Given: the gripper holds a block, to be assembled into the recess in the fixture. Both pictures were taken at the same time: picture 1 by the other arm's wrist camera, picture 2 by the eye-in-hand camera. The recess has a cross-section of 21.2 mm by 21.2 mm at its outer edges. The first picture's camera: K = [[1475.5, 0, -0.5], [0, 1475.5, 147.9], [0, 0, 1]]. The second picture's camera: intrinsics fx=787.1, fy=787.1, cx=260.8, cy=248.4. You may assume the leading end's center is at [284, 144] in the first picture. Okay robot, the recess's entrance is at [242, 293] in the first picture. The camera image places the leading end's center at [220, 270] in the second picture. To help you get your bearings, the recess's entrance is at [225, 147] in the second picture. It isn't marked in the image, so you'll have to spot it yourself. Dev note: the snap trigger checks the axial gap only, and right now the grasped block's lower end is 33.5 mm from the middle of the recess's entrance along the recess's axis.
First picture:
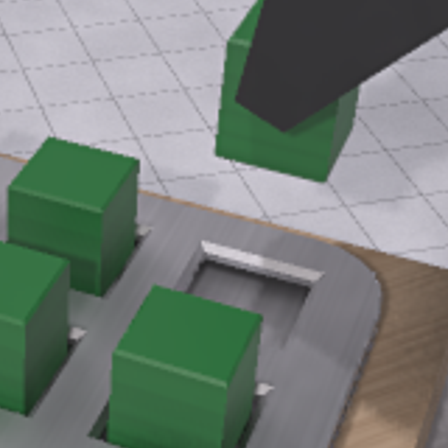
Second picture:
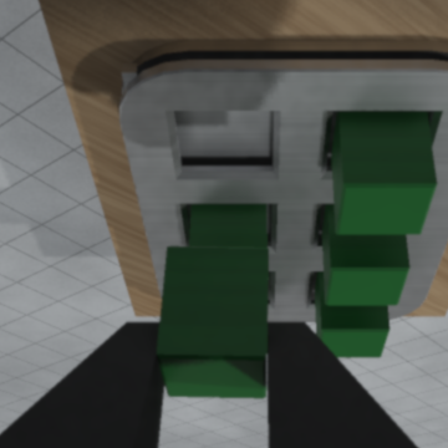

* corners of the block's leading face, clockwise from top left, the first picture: [249, 108], [348, 132], [322, 183], [218, 157]
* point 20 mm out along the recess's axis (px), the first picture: [253, 204]
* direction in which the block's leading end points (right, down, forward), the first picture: [-0.02, 0.84, 0.54]
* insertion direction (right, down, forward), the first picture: [0.00, 0.83, 0.55]
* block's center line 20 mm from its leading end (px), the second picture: [215, 366]
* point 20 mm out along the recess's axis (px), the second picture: [223, 223]
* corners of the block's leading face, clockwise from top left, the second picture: [170, 245], [265, 247], [265, 293], [179, 291]
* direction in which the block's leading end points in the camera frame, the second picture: [0.02, -0.85, 0.53]
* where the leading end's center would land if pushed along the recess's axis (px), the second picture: [224, 135]
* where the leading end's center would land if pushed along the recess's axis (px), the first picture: [264, 299]
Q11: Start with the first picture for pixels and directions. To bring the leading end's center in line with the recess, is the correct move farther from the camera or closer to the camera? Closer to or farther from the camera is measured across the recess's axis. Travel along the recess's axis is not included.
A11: farther
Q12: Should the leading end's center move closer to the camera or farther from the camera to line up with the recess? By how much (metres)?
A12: farther, 0.0009 m
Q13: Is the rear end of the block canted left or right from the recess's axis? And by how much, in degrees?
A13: right, 1°
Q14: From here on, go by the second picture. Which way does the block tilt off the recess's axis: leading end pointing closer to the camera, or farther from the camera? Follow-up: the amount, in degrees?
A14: 0°
